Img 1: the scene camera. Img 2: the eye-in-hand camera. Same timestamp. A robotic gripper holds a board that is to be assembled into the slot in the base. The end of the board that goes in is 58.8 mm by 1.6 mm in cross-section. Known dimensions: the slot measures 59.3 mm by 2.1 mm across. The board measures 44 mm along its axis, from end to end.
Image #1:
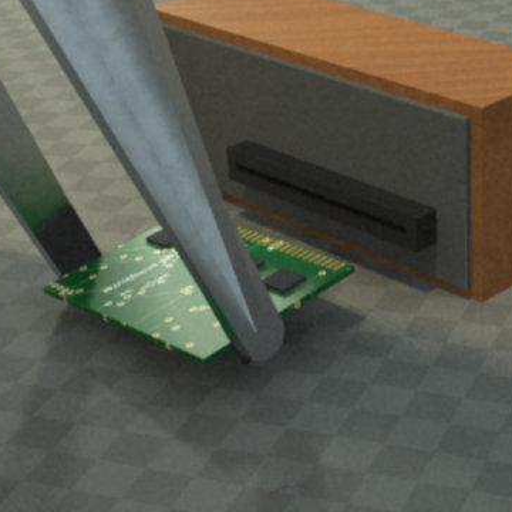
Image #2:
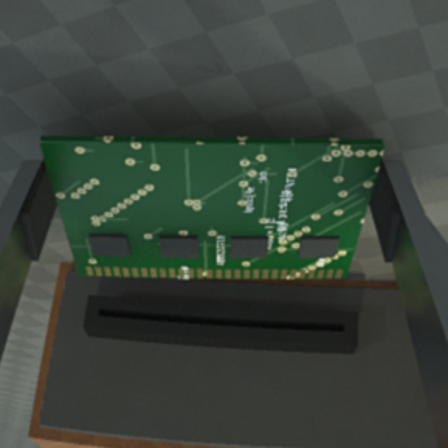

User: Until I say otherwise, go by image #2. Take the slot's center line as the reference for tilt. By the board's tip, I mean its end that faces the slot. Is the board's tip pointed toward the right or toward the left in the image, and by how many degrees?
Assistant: Toward the left, 2°

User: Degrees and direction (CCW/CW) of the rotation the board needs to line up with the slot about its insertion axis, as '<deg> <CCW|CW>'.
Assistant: 4 CW

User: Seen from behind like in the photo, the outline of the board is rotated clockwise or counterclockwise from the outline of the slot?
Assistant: counterclockwise

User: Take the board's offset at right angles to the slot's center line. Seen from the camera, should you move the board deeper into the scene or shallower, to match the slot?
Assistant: Shallower

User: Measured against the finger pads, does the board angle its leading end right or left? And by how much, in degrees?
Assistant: left, 1 degree

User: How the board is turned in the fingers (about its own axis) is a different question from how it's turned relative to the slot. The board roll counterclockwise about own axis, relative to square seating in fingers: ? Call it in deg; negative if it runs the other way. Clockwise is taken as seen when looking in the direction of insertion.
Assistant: 0

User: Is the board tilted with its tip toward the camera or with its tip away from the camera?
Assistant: It's tilted 6° with its tip toward the camera.

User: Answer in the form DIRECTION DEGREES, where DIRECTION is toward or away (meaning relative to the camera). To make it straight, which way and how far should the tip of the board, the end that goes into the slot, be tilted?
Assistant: away 6

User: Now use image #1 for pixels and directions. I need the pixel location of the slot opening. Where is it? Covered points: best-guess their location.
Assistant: (316, 197)

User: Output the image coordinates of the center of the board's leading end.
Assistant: (268, 238)

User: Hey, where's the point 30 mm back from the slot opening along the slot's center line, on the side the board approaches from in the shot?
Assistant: (222, 238)

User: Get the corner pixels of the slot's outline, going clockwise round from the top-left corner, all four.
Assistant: (237, 163), (404, 227), (404, 235), (237, 170)

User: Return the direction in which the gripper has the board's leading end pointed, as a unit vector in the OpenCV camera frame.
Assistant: [0.67, -0.35, 0.65]

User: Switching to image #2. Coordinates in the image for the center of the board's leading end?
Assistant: (212, 275)

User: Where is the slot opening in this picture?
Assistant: (220, 321)

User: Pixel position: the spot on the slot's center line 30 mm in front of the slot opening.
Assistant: (217, 268)

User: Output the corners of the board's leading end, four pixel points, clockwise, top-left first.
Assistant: (83, 269), (341, 272), (342, 278), (82, 276)

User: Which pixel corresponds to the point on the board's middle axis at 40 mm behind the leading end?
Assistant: (211, 154)

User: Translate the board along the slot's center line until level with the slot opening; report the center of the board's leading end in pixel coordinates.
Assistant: (214, 306)

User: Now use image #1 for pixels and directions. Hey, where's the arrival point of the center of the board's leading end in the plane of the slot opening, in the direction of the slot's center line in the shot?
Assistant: (322, 214)

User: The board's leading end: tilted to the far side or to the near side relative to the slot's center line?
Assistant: near side
